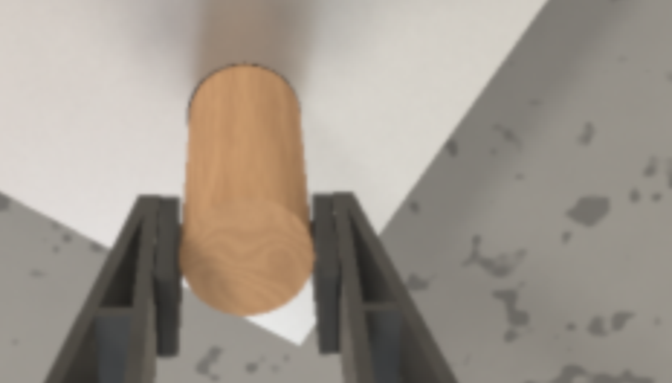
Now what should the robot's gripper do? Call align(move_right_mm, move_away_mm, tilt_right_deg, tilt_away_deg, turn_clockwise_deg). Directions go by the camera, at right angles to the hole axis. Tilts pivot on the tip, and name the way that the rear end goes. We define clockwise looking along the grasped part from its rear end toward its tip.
align(-0.1, 0.0, 0, 0, 0)
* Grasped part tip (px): (244, 117)
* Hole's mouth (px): (244, 117)
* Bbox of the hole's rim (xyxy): [187, 63, 300, 168]
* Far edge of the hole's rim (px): (245, 169)
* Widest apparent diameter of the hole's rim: 114 px
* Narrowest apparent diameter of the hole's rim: 105 px
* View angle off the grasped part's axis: 22.9°
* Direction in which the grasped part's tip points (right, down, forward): [-0.01, -0.47, 0.88]
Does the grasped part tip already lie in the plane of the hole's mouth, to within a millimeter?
Yes
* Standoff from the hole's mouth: 0.2 mm
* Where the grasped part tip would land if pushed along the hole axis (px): (244, 117)
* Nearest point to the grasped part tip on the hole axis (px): (244, 117)
